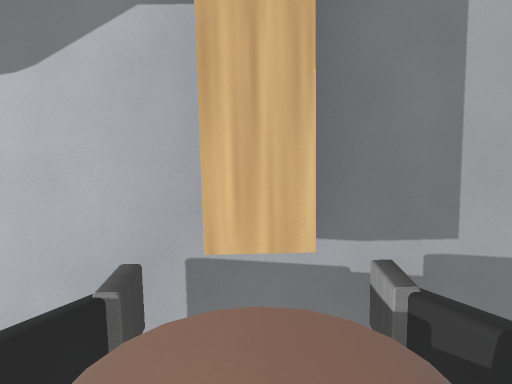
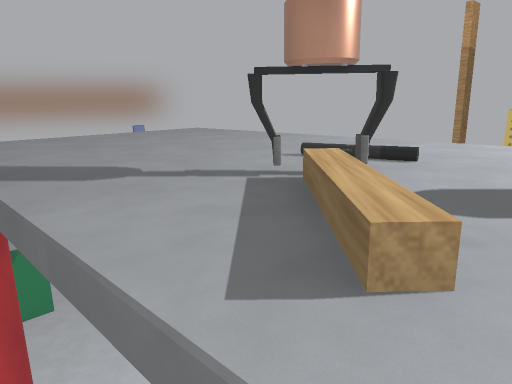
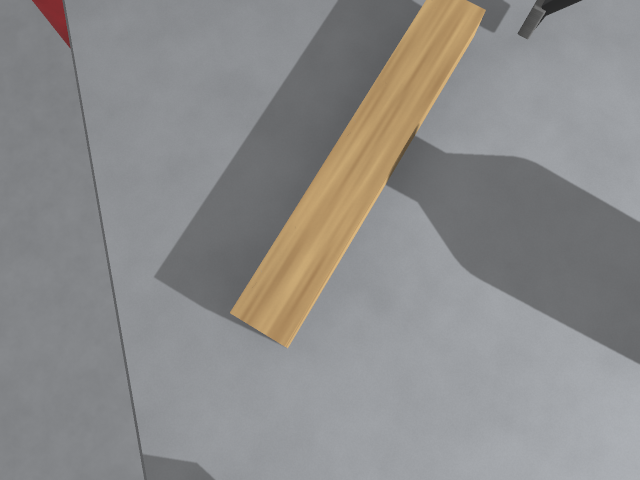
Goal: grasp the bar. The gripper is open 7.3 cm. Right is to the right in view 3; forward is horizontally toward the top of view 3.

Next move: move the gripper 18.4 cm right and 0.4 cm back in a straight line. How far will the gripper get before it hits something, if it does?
About 13.9 cm
